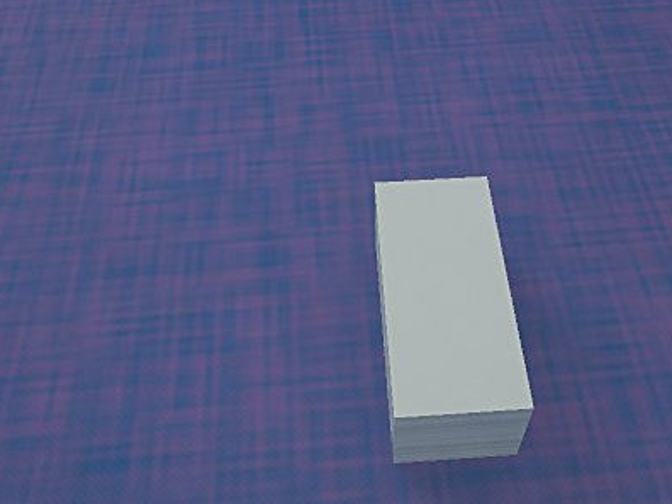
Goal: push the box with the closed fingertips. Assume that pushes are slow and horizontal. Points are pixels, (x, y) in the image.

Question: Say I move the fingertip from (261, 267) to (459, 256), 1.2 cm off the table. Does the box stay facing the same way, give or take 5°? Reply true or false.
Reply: false
